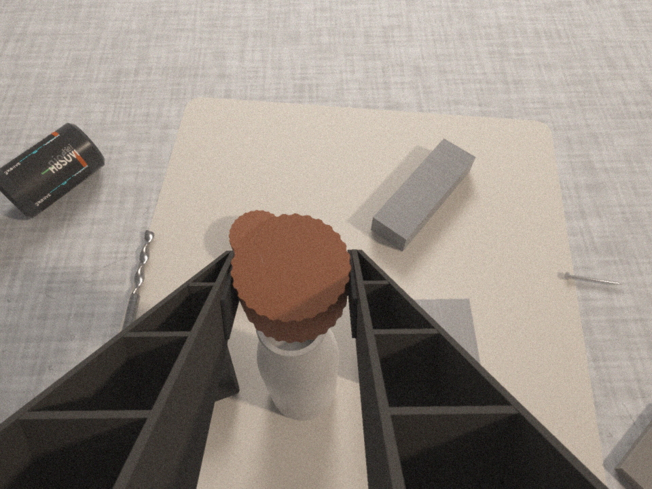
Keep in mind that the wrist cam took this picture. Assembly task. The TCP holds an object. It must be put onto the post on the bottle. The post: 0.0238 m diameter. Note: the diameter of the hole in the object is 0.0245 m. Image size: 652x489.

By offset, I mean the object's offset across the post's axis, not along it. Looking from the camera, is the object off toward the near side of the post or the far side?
Far side
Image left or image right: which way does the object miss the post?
Image right
